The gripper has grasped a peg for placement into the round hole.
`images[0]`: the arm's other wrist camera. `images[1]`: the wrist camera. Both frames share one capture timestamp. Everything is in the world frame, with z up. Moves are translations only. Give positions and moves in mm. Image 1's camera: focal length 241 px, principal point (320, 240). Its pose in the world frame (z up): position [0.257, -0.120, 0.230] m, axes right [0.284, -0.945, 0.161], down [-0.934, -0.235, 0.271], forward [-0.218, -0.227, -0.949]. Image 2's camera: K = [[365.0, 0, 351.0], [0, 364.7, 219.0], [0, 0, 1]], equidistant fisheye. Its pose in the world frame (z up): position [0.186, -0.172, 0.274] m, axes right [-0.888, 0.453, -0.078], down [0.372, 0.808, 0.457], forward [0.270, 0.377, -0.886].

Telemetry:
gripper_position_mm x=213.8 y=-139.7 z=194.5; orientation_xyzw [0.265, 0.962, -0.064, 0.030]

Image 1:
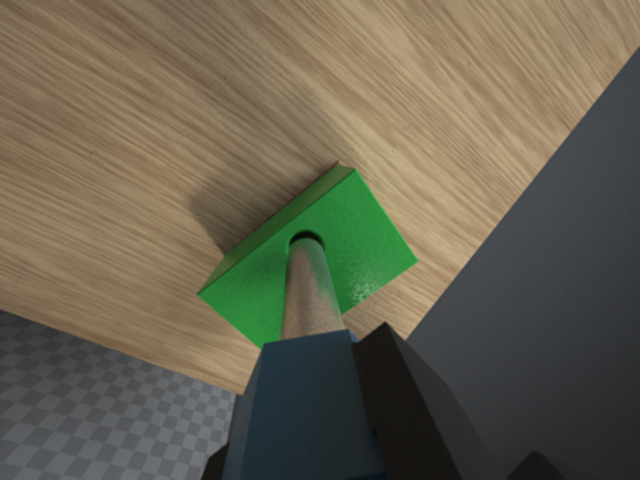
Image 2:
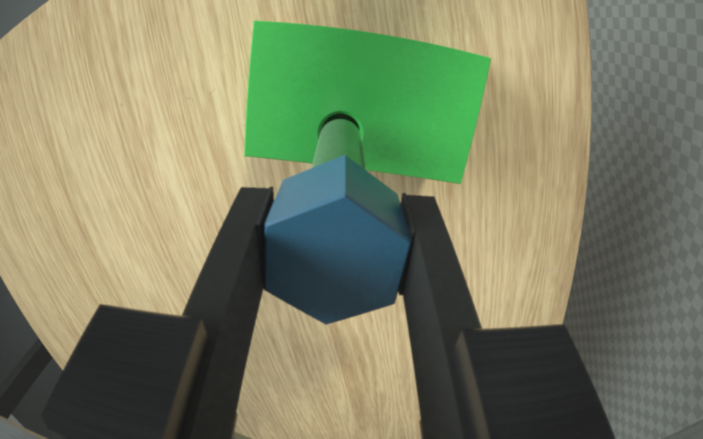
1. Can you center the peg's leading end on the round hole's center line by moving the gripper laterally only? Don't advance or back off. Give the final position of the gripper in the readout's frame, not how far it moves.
x=213.8 y=-139.8 z=194.5
